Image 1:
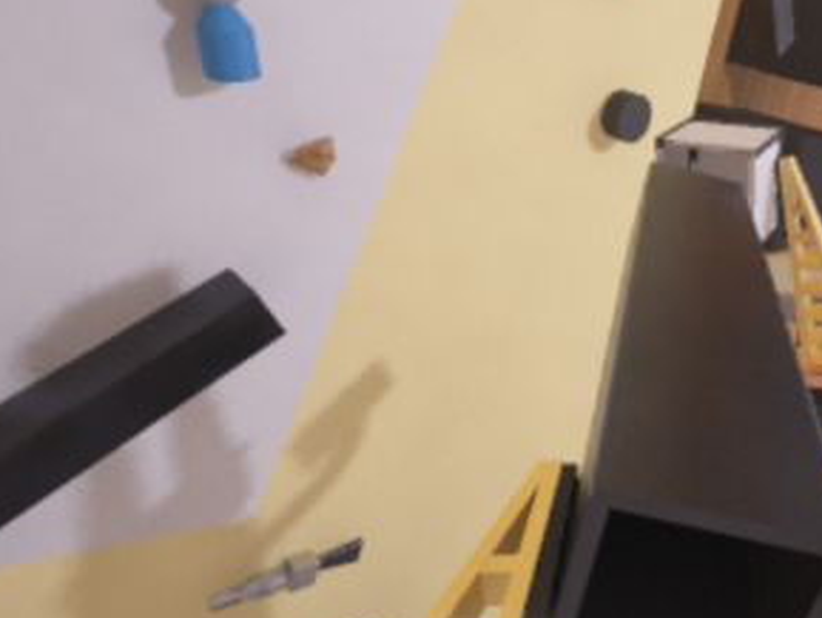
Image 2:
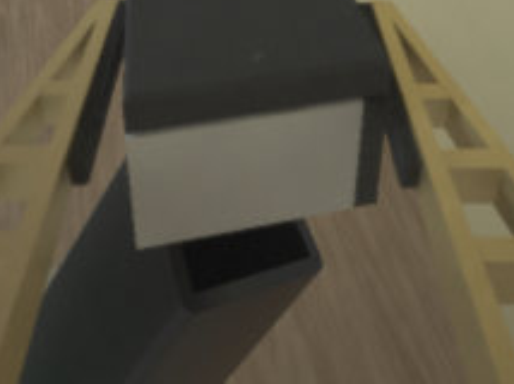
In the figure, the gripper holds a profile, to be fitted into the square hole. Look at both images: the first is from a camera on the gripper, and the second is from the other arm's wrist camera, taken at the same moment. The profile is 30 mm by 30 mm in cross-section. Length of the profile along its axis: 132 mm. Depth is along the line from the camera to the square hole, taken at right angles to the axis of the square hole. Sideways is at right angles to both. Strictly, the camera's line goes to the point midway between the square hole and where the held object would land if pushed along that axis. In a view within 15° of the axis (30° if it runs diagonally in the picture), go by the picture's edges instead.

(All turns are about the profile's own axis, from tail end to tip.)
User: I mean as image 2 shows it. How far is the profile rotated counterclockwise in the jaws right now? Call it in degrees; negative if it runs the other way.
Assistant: 16
